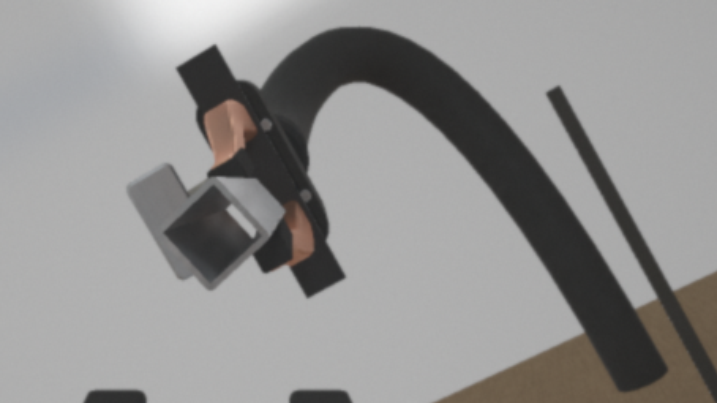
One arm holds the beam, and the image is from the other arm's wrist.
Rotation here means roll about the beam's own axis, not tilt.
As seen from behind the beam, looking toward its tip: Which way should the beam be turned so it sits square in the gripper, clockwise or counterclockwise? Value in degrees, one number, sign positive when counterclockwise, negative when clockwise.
13
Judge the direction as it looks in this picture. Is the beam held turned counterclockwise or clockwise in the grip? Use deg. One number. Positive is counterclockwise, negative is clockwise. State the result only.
13
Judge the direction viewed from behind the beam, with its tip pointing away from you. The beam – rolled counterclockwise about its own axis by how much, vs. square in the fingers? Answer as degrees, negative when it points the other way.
-13
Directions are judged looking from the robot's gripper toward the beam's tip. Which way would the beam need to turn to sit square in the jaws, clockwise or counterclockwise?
counterclockwise
